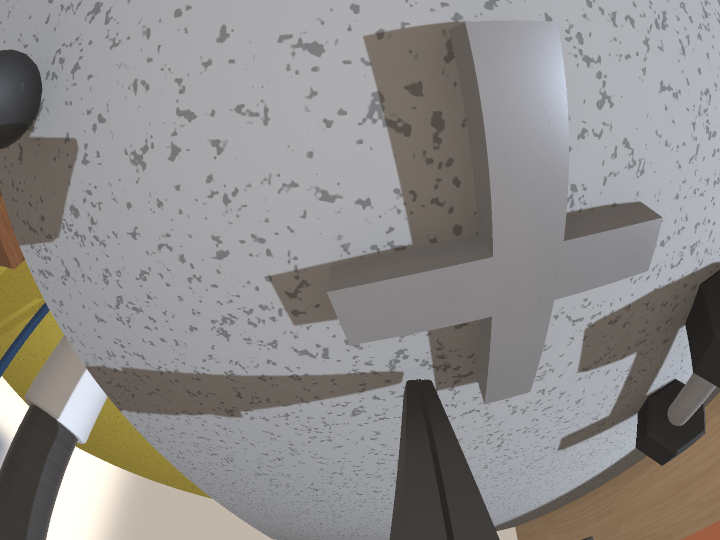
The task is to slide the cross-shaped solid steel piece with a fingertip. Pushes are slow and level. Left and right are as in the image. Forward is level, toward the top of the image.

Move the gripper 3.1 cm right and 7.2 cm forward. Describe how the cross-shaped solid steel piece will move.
It slides along with almost no turn.
